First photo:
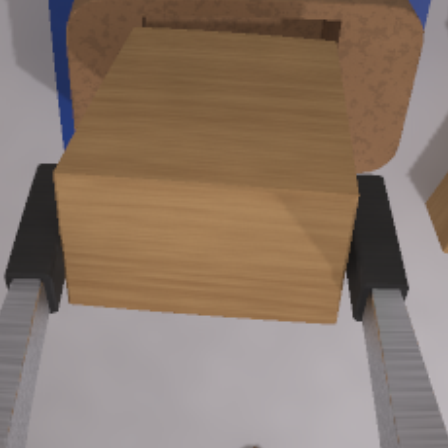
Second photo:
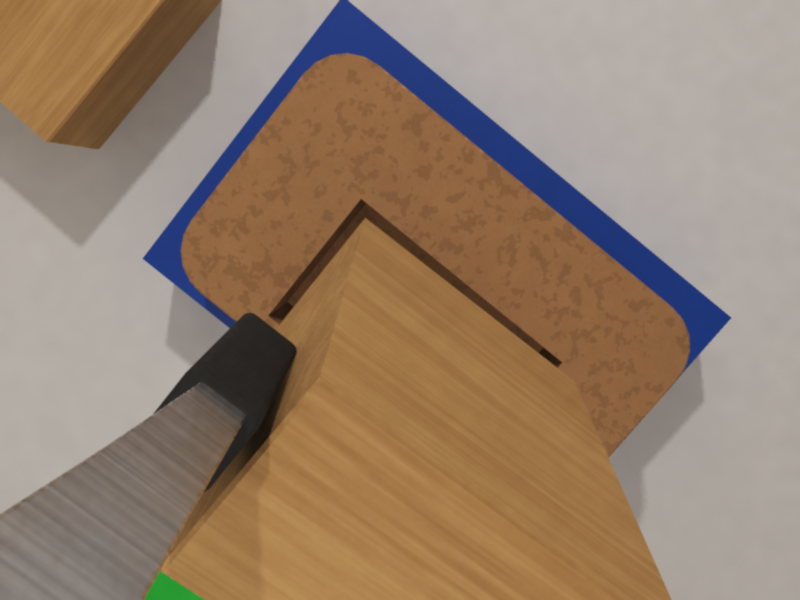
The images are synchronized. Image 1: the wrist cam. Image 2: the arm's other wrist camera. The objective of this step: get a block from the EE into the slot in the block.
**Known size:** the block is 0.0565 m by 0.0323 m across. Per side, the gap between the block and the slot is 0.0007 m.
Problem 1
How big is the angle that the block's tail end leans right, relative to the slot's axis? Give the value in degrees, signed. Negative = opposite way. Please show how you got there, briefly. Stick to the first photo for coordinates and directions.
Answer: Leading end at (231, 84)
50 mm back along its center line: (215, 173)
If it were straight, that would be at (243, 199)
The difference has a component of 24.5 px left
At about 4.33 px/mm, that's 24.5 / 4.33 = 5.7 mm
Its tail end leans asin(5.7 / 50) = 7° that way, so its leading end points right
Answer: -7

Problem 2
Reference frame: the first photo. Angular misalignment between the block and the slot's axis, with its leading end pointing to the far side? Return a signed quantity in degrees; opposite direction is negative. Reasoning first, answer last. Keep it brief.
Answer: If it were straight, the block would be seen about 32° from end-on
It's seen about 24° from end-on
Its tail end leans 32 - 24 = 8° to the near side, so its leading end points to the far side
Answer: 8

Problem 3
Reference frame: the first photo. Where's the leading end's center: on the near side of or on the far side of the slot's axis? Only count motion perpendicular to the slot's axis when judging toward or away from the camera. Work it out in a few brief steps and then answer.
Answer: Leading end at (231, 84), slot at (239, 66)
Gap along the axis ≈ 10.4 mm
Pushed straight in, it lands at (229, 66)
Its miss has a component of 2.0 px to the near side
Scale that way ≈ 2.83 px/mm
Offset = 2.0 / 2.83 = 0.7 mm
Answer: near side

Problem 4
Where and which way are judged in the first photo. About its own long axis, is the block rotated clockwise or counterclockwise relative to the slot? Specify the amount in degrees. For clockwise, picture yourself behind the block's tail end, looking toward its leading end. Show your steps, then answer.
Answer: Across its leading end, its midline runs from (136, 78) to (327, 92)
Matched to the slot, that would run from (136, 78) to (327, 92)
So it's rolled about 0°
Answer: 0°
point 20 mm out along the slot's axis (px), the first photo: (244, 103)
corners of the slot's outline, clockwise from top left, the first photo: (141, 16), (341, 20), (327, 114), (143, 113)
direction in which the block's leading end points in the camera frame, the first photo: [0.00, -0.59, 0.80]
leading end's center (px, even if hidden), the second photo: (423, 356)
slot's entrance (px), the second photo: (414, 339)
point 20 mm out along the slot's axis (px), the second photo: (412, 355)
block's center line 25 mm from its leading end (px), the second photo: (424, 408)
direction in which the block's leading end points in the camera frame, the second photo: [0.02, -0.31, 0.95]
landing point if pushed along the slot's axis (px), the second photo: (424, 348)

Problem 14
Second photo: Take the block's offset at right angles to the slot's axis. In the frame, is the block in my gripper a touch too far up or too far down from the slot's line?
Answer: down

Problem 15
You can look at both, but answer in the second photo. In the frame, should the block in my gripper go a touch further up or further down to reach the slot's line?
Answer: up
